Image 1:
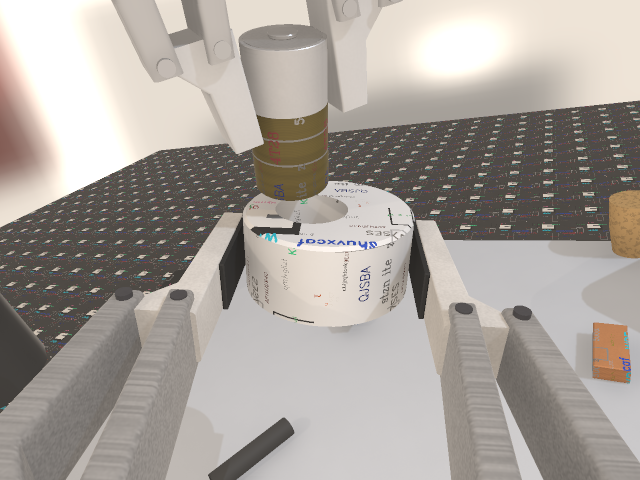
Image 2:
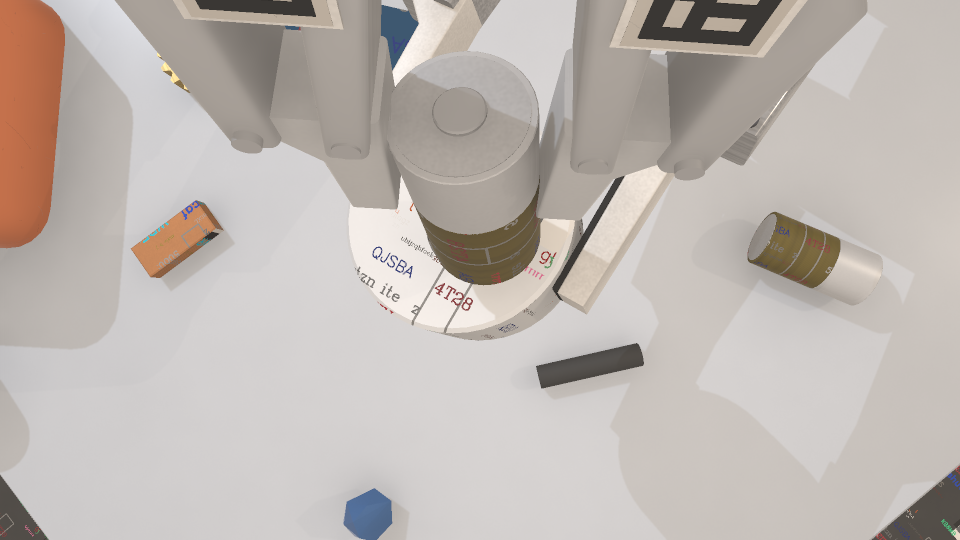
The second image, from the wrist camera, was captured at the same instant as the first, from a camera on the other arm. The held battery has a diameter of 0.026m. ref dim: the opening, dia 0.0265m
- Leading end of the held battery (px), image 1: (292,181)
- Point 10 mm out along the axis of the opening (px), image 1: (312,182)
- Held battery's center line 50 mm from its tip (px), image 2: (460,113)
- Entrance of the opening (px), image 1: (311,208)
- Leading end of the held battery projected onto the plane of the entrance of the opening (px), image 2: (494,242)
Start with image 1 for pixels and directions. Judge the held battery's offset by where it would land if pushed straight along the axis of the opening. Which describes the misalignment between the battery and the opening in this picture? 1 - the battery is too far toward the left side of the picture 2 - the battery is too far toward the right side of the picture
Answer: 1
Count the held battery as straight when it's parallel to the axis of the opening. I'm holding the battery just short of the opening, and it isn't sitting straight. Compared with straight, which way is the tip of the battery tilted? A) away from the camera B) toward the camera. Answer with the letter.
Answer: A
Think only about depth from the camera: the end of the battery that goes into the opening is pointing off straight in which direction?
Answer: Away from the camera
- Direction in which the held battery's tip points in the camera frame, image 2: [0.09, 0.35, 0.93]
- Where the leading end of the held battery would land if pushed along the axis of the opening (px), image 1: (292,205)
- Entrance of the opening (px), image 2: (474,222)
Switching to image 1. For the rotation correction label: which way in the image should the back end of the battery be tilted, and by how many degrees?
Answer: Right, 3°
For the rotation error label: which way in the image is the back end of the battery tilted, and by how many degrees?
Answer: Left, 3°
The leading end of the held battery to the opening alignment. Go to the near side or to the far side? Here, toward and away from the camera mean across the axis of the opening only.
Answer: Near side
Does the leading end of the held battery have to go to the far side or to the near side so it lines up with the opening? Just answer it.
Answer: Near side
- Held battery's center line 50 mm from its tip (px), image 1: (282,35)
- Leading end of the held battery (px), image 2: (486,234)
